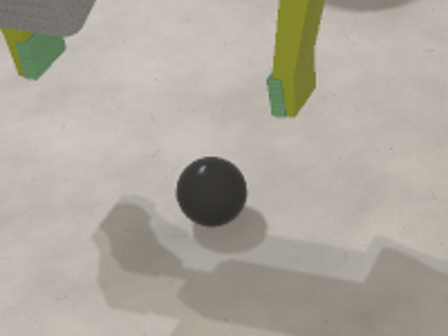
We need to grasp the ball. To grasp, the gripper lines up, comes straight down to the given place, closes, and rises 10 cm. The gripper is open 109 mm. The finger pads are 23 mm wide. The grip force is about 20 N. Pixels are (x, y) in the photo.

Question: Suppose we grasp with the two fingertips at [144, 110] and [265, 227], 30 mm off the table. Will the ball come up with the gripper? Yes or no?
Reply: No
